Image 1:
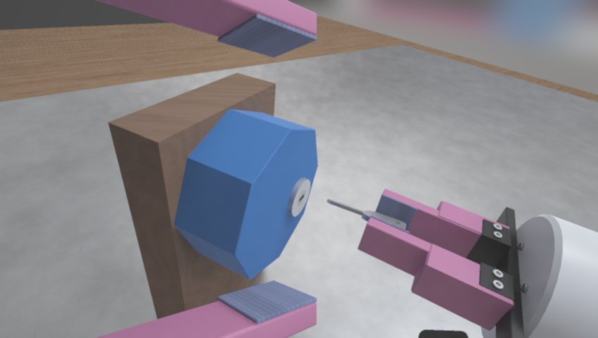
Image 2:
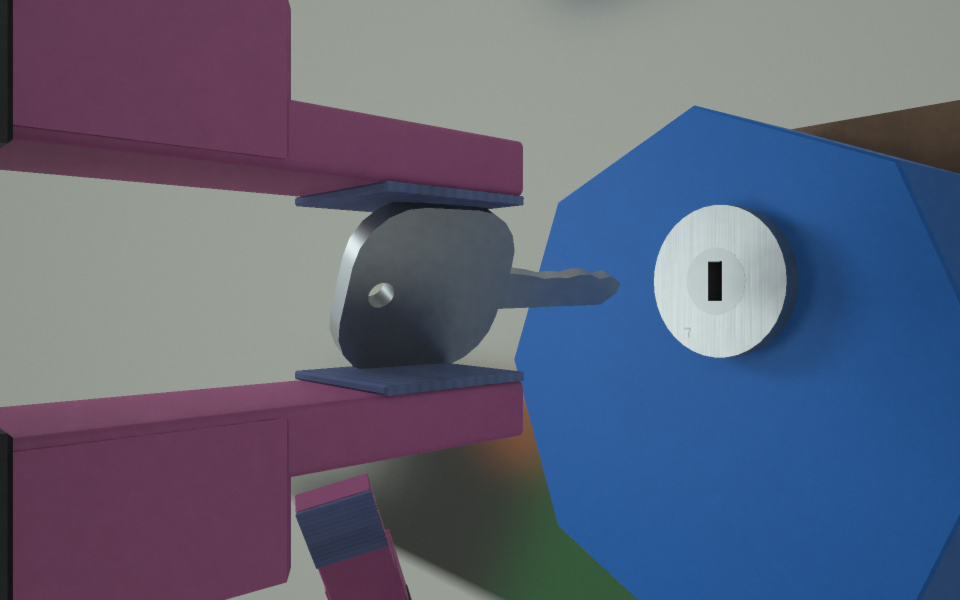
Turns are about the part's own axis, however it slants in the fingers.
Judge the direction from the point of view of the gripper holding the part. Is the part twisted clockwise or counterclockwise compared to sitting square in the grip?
clockwise
